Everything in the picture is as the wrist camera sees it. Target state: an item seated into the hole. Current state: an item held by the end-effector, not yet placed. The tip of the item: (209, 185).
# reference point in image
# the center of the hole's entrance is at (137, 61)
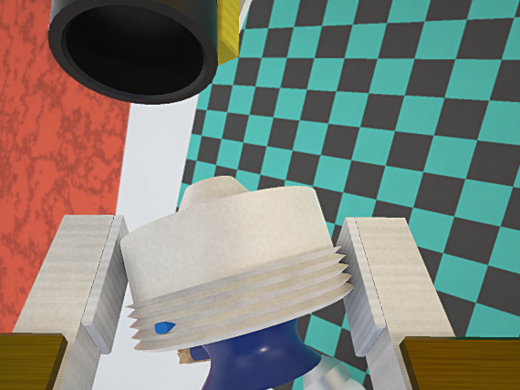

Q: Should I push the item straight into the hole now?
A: No. Swing the item's back end 15° left, pivoting on its tip. Shift the item 15.0 mm left and 30.4 mm closer to the camera. Then push it straight in.
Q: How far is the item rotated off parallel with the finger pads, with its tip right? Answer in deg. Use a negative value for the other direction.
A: -16
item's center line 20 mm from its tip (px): (231, 262)
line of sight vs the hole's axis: 54°
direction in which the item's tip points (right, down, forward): [-0.27, -0.95, 0.16]
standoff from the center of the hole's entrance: 11.6 mm
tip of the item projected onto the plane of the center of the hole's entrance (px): (209, 142)
